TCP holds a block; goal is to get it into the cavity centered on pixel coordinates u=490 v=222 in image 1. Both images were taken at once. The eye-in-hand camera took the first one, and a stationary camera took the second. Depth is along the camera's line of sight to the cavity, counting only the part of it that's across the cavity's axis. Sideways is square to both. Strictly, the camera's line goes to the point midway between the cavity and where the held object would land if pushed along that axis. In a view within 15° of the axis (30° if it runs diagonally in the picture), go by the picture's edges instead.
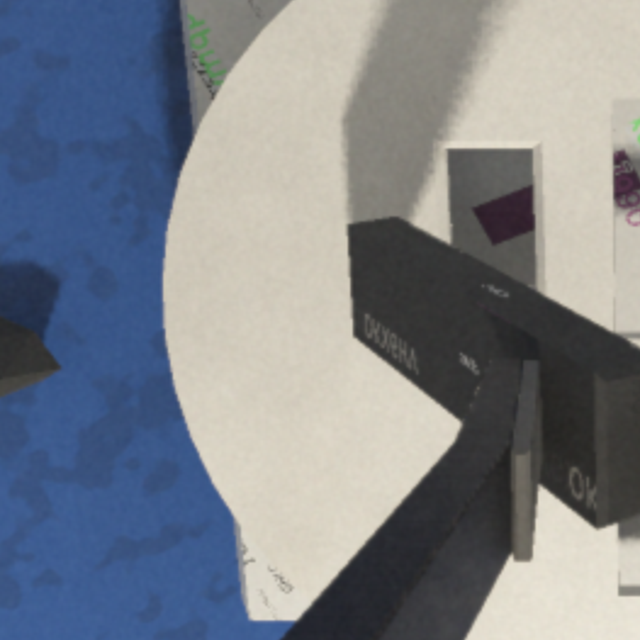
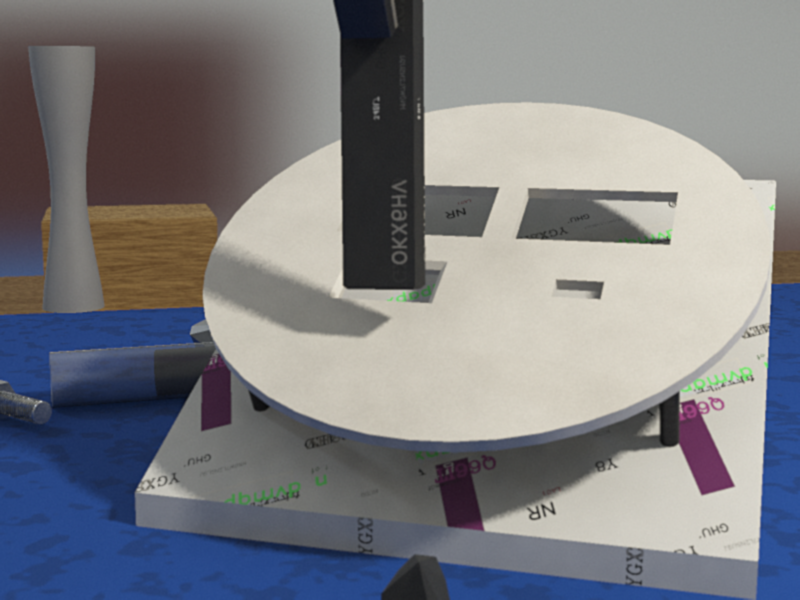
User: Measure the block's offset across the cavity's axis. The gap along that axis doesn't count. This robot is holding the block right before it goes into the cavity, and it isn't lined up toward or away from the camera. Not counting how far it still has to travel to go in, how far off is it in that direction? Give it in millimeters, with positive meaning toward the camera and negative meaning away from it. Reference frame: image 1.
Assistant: -13.7 mm

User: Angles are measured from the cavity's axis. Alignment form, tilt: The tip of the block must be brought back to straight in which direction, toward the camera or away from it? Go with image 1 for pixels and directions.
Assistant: The tip must be brought back 21° toward the camera.

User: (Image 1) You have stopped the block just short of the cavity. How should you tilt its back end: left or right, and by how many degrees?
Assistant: Left, 28°

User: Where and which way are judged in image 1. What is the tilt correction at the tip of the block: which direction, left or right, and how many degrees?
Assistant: Right, 28°

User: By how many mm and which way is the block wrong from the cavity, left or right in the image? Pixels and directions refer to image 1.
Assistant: 13.3 mm left

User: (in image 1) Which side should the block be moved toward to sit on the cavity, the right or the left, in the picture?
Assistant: right

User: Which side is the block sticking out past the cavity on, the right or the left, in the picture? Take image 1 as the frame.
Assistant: left
